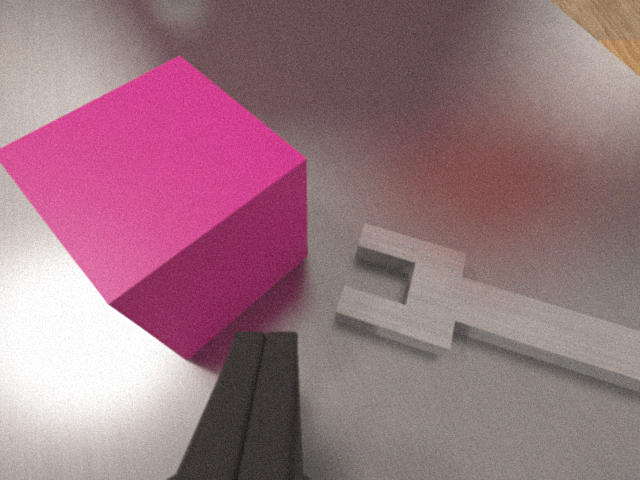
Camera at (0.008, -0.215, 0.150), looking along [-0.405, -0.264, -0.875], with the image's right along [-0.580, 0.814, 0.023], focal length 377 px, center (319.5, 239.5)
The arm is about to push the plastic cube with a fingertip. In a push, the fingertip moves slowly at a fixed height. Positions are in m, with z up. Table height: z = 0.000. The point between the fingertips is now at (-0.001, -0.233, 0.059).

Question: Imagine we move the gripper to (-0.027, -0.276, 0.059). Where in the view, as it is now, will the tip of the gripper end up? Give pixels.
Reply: (211, 197)

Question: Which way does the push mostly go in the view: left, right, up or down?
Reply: up

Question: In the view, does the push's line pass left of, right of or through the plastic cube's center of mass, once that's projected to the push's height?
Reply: Right of it

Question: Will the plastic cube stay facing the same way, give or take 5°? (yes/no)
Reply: no

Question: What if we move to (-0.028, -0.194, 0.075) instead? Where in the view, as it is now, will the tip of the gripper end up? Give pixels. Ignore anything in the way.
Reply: (499, 346)

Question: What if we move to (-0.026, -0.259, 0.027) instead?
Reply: (265, 273)

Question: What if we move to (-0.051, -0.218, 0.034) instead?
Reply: (406, 278)

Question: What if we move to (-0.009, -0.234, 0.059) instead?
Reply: (286, 326)

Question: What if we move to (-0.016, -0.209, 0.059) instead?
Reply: (390, 366)

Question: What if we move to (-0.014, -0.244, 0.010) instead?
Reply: (282, 338)

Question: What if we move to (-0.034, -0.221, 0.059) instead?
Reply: (387, 280)
